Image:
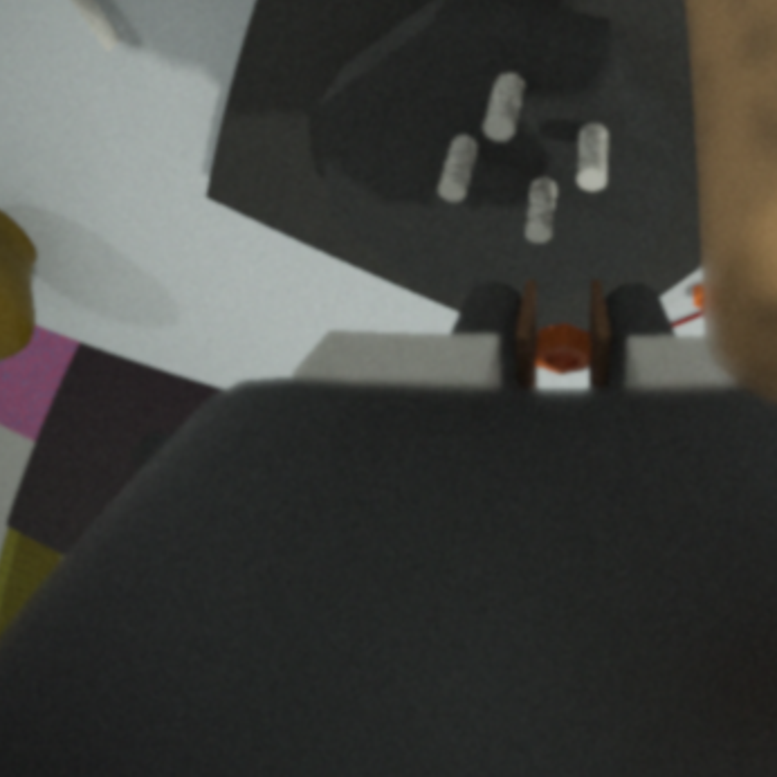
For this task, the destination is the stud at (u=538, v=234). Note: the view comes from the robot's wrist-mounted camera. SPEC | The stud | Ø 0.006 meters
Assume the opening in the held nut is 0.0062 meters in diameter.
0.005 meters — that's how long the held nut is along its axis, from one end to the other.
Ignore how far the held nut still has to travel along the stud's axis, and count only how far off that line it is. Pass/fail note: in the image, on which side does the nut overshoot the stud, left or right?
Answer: Right
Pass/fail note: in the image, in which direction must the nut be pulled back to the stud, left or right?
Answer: Left
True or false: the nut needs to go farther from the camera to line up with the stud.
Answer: True
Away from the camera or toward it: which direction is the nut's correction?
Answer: Away from the camera.
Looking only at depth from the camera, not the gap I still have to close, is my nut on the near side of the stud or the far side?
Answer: It's on the near side.
